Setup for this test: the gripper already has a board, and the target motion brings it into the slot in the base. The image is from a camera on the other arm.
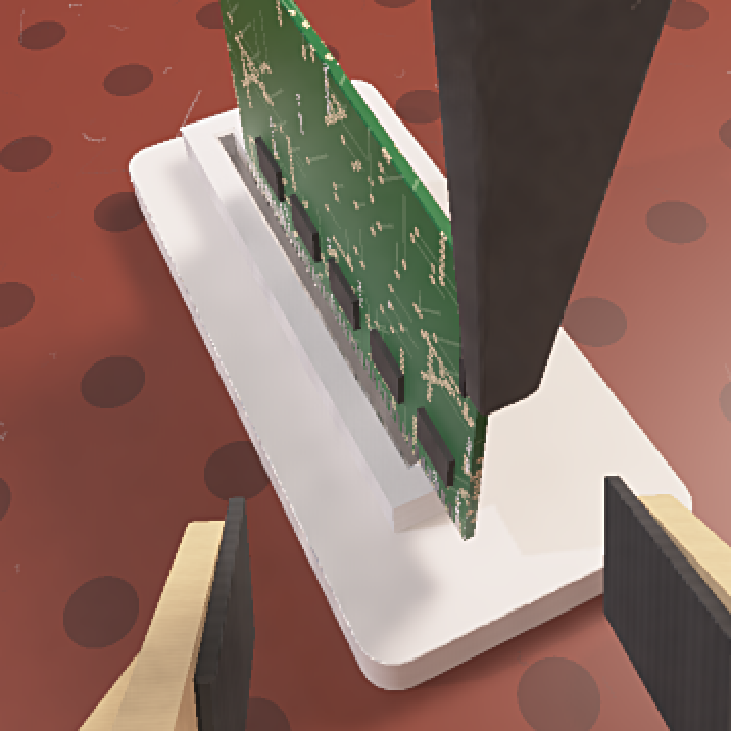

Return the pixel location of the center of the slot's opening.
[309, 273]
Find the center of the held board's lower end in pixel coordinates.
[346, 327]
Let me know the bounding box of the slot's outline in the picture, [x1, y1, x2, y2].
[217, 130, 429, 462]
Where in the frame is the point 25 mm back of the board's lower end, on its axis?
[337, 219]
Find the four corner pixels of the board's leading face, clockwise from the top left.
[252, 173], [260, 170], [468, 526], [457, 530]
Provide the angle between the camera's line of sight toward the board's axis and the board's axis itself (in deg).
36.3
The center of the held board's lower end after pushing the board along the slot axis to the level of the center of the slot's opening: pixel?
[347, 336]
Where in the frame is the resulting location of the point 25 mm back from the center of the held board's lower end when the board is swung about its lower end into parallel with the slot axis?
[333, 213]
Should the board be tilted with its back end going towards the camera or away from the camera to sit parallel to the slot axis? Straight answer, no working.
Away
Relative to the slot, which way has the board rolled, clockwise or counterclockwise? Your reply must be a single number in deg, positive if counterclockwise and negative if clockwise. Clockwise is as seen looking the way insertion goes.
0.0
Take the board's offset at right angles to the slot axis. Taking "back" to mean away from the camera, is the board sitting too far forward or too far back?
too far forward
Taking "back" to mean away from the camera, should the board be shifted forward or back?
back
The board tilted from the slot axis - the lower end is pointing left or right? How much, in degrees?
0.9° left
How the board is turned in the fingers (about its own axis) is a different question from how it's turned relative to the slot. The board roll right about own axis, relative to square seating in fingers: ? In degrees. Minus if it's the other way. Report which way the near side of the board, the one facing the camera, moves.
0.0
